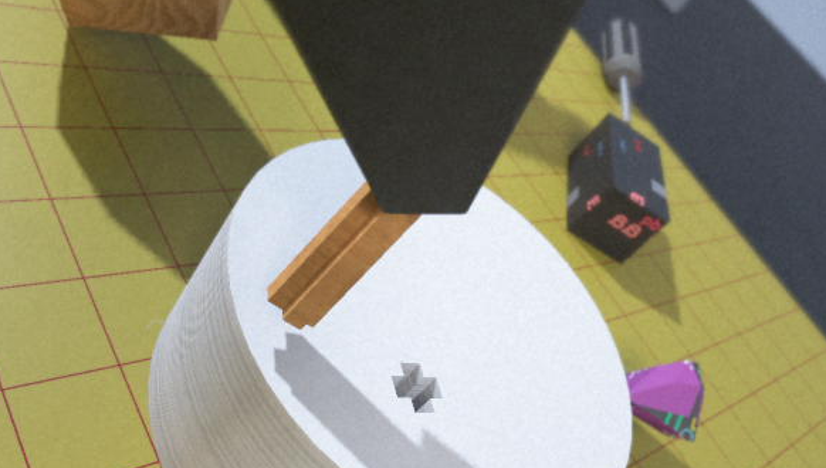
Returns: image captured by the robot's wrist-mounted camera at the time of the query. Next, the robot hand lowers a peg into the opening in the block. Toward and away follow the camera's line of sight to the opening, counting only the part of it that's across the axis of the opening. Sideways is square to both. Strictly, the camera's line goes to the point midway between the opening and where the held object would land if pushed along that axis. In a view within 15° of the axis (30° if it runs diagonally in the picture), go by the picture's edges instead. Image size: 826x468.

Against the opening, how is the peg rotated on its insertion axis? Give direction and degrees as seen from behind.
Clockwise 18°

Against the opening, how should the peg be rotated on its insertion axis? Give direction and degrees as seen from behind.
Anticlockwise 18°

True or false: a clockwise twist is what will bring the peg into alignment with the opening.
False

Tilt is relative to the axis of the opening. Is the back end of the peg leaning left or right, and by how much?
Right, 3°

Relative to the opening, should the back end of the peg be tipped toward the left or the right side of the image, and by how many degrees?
Toward the left side, 3 degrees

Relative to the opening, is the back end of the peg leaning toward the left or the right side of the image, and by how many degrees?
Toward the right side, 3 degrees

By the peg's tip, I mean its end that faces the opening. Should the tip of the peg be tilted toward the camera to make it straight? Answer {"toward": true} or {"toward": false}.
{"toward": false}

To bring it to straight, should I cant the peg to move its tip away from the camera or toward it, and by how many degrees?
Tip away from the camera, 21°

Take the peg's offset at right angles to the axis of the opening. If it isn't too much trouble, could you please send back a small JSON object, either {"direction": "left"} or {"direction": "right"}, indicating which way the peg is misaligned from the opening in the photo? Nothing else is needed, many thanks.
{"direction": "left"}
